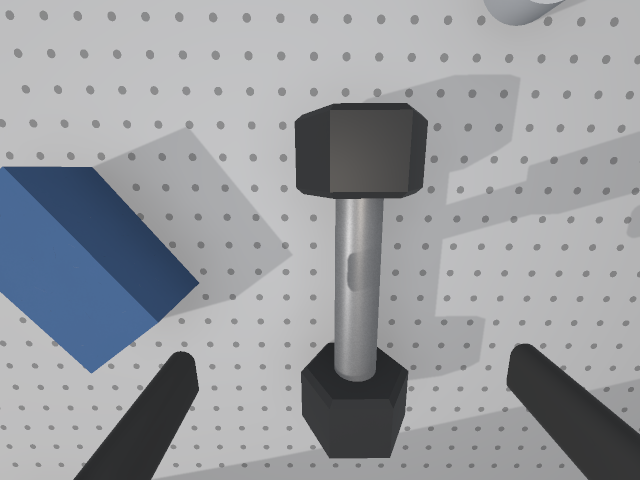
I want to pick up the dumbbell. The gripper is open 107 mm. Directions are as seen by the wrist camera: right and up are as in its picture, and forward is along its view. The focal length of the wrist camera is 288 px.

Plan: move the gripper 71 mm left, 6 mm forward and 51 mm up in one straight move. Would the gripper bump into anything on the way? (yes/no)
no

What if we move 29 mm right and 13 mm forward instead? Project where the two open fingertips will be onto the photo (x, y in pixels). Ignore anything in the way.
(285, 356) and (557, 350)
